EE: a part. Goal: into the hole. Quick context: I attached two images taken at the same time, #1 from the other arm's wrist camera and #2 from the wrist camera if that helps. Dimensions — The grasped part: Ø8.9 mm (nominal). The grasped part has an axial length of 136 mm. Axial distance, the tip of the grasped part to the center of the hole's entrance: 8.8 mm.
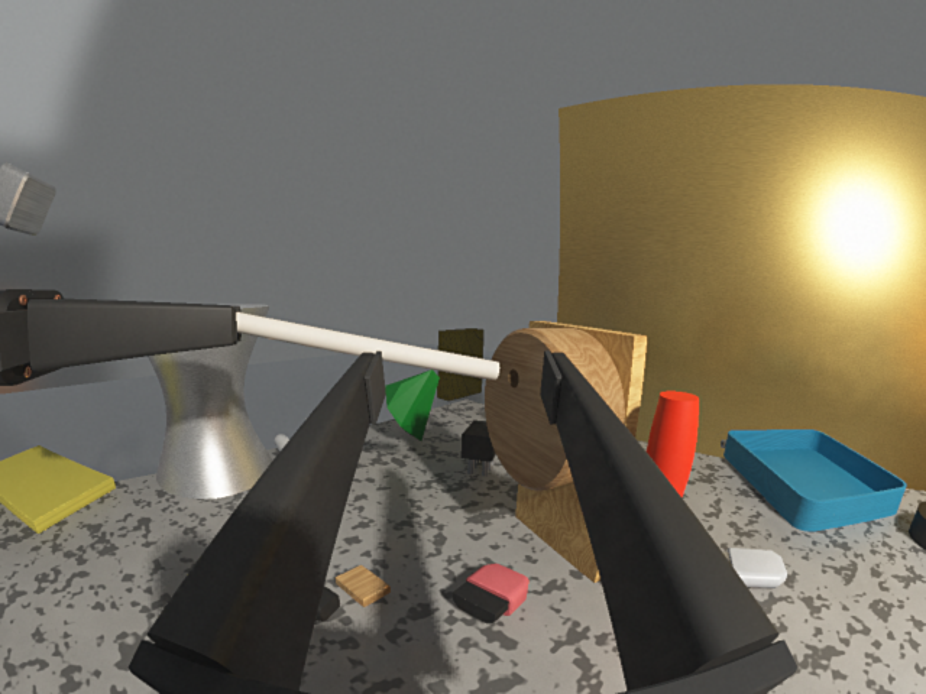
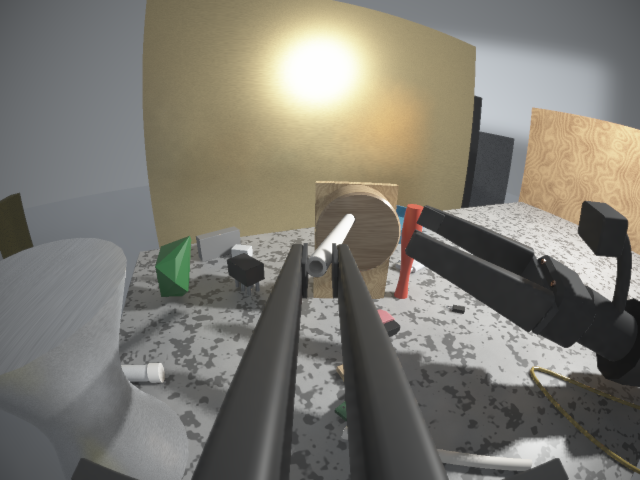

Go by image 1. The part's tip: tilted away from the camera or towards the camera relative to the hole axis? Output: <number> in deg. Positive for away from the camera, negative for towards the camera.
-8.6
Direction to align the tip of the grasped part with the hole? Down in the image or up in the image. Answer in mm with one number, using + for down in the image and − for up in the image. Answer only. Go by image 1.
+4.1
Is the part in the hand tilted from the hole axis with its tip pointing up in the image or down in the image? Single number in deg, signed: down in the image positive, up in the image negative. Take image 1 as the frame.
+13.3
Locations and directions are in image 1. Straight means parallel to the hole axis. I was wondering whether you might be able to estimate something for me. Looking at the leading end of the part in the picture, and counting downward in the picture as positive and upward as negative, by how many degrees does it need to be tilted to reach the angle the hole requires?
-13.3°
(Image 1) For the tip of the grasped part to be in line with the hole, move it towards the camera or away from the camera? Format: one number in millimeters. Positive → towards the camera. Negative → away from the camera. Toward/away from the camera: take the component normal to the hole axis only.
+1.3
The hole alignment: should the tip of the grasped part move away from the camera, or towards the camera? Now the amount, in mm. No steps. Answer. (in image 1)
towards, 1.3 mm
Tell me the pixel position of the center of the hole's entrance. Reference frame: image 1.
(513, 378)
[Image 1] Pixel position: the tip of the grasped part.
(495, 371)
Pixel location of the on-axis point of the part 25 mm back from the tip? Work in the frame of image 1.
(445, 362)
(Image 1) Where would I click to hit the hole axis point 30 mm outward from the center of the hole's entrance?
(456, 383)
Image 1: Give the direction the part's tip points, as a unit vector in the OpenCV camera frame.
[0.95, 0.18, 0.26]
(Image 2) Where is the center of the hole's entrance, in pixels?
(350, 219)
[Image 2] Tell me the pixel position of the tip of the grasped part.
(349, 219)
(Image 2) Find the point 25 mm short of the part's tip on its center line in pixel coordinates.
(346, 223)
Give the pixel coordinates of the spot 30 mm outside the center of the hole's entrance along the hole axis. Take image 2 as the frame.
(354, 232)
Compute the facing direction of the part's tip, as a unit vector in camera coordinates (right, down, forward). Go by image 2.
[0.19, -0.21, 0.96]
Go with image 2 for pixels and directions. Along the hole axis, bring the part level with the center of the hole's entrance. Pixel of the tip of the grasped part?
(348, 215)
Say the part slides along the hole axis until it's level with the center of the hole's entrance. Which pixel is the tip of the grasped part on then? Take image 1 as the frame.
(511, 370)
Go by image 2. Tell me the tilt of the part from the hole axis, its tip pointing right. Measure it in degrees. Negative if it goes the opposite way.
+7.3
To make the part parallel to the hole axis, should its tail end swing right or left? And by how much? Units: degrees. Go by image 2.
right, 7.3°
